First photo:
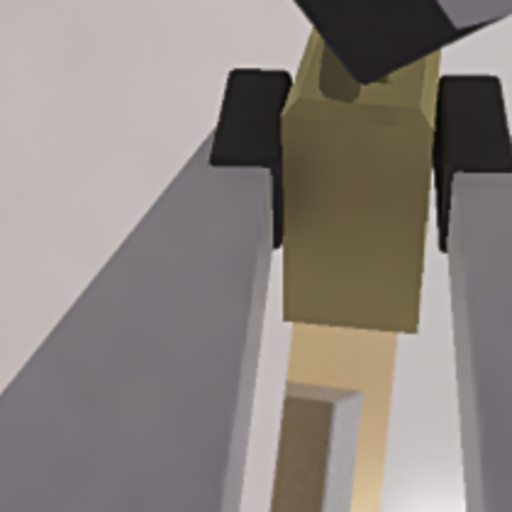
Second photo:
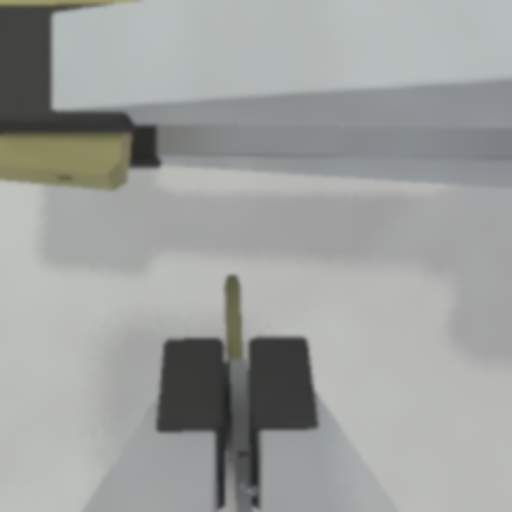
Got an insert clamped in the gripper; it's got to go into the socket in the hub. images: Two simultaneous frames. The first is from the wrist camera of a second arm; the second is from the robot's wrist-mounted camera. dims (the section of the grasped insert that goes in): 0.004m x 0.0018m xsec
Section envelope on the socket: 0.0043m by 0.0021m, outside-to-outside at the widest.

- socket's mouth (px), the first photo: (373, 77)
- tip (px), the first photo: (339, 97)
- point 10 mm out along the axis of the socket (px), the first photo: (376, 3)
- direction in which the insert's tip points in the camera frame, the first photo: [-0.13, 0.81, 0.58]
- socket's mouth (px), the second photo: (64, 178)
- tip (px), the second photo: (231, 276)
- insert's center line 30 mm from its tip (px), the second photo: (240, 496)
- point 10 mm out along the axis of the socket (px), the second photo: (58, 251)
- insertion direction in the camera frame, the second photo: [0.08, -1.00, 0.04]
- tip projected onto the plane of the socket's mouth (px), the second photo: (237, 195)
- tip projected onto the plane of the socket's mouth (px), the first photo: (337, 193)
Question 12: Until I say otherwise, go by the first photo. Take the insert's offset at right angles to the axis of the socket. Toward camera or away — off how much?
23.4 mm toward the camera.
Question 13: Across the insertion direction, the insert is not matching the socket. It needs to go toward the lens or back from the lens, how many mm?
Back from the lens, 23.4 mm.
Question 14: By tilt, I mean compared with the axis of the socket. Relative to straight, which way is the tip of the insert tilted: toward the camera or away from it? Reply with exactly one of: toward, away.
away
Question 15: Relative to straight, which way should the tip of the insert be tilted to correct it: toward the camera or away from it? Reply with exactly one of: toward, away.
toward
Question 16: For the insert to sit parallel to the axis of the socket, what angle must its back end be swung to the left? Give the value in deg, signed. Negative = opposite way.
5
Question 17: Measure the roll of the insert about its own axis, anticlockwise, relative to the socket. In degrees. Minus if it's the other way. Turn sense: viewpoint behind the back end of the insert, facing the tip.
-6
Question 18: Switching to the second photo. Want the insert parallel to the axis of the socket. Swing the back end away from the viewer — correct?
yes
